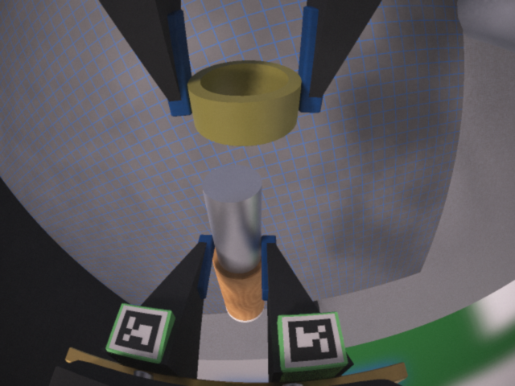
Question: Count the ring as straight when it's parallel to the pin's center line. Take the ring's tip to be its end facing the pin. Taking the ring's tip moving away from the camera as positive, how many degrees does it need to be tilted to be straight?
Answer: -8°

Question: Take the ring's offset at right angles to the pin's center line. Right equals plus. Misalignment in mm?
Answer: 6 mm

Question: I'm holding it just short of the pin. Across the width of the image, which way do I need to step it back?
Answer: To the left.
